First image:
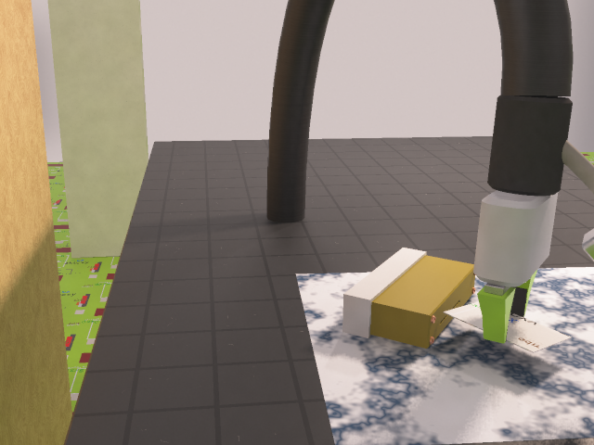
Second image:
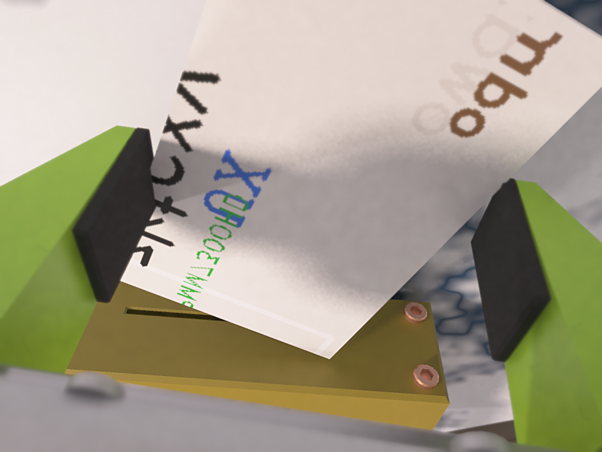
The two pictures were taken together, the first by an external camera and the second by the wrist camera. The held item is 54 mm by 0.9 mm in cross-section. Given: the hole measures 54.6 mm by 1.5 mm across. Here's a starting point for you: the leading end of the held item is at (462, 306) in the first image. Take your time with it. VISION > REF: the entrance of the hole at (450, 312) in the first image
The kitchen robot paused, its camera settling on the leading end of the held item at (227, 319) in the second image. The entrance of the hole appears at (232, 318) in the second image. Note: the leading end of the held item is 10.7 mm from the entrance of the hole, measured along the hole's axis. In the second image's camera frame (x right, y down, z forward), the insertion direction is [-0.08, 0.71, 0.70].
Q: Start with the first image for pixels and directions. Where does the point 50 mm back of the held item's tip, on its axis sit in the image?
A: (513, 327)

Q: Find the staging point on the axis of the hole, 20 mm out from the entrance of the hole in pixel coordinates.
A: (472, 317)

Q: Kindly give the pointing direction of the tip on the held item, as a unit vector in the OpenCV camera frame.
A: [-0.63, -0.26, 0.73]

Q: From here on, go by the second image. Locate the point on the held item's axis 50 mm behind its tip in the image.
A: (327, 164)

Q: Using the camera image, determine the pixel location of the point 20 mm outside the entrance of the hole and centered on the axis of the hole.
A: (230, 268)

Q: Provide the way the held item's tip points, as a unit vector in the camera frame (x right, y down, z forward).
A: [-0.43, 0.64, 0.64]

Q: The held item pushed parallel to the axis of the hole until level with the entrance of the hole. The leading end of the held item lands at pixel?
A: (228, 344)

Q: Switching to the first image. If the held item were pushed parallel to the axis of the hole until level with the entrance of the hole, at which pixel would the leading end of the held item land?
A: (450, 303)

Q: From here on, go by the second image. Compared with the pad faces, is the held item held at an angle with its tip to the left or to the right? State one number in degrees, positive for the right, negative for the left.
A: -20.8

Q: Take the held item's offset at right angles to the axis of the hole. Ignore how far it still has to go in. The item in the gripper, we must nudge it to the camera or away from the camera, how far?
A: Away from the camera, 7.7 mm.

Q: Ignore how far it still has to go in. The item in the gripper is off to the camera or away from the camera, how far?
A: To the camera, 7.7 mm.

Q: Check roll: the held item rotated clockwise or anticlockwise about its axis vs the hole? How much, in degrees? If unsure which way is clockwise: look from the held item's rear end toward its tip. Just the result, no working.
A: clockwise, 4.9°

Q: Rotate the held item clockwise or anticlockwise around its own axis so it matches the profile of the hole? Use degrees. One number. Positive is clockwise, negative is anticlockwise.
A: -4.9

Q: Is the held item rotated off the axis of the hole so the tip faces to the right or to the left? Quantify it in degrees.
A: left, 20.8°

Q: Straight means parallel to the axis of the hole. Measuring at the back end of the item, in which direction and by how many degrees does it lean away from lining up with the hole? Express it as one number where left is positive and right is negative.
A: -20.8°

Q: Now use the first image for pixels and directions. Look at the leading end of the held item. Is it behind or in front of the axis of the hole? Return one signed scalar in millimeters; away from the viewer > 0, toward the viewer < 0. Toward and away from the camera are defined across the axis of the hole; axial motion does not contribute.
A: -3.3

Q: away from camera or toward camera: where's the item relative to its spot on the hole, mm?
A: toward camera, 3.3 mm
